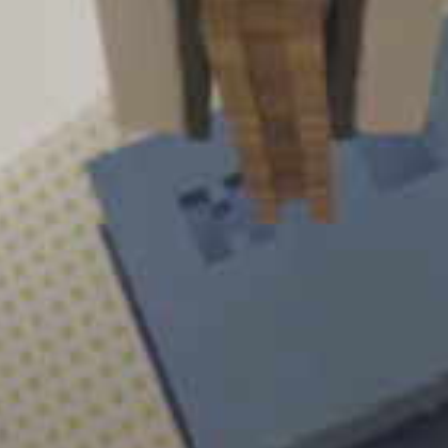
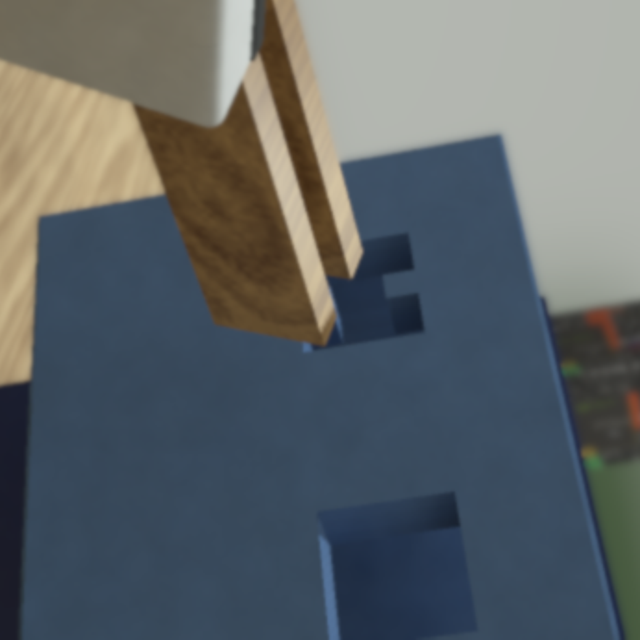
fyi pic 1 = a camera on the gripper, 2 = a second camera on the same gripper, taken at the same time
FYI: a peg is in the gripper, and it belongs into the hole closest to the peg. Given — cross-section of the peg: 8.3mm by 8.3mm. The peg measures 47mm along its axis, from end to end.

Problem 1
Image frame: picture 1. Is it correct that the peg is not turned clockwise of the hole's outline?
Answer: No
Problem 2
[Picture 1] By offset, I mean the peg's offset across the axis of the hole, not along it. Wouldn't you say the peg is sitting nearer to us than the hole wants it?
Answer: Yes
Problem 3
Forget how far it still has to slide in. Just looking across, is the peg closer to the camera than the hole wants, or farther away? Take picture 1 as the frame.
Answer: closer
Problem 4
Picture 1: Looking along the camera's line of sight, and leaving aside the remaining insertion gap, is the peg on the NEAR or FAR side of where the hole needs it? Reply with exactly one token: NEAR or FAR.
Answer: NEAR
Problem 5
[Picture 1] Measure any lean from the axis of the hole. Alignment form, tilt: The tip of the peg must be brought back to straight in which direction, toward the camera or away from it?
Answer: The tip must be brought back 2° toward the camera.
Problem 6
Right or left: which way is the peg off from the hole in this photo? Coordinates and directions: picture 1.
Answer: It's off to the right.
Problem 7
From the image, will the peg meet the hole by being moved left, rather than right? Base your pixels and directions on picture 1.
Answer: Yes
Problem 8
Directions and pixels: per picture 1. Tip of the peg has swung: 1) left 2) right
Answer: 2
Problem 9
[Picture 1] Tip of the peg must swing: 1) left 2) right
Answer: 1
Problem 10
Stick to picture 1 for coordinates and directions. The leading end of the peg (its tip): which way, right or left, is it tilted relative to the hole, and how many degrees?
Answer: Right, 4°
